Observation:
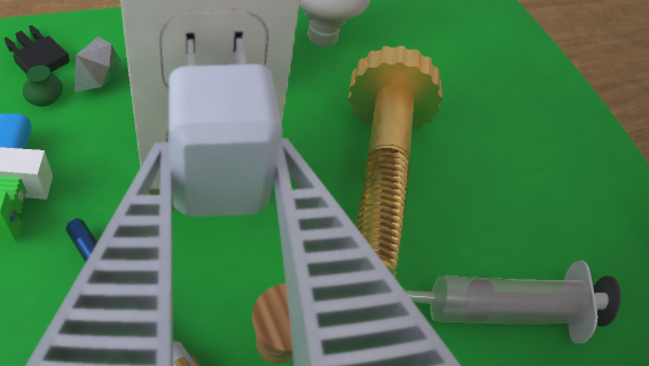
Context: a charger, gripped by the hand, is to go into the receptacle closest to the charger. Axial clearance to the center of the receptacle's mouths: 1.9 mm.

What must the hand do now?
It's lined up and straight, so slide it straight in.
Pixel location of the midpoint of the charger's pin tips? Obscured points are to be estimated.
(214,61)
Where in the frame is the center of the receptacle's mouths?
(214,57)
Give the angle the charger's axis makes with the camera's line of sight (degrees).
42°
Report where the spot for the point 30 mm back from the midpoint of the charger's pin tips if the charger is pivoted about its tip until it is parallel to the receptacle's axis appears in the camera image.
(222,148)
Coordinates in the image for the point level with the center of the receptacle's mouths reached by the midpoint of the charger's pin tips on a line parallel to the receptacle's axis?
(213,57)
